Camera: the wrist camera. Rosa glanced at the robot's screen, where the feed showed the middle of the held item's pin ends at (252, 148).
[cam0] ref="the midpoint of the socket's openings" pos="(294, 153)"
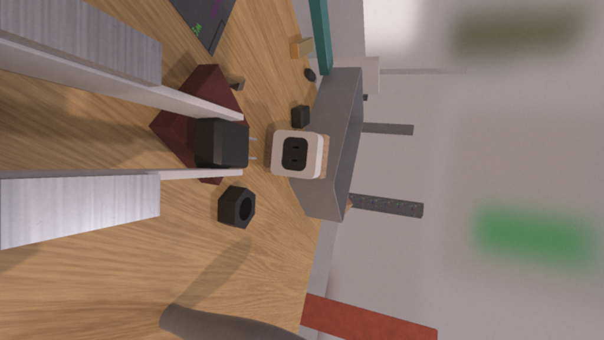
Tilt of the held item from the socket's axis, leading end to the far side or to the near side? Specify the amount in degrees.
0.6° to the far side
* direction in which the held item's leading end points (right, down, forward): [0.32, -0.01, 0.95]
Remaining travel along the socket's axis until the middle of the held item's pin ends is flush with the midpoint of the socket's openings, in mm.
Hard to tell at this size: roughly 60 to 86 mm. A closer look would help.
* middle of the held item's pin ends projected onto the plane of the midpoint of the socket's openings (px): (293, 152)
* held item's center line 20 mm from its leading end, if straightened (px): (236, 147)
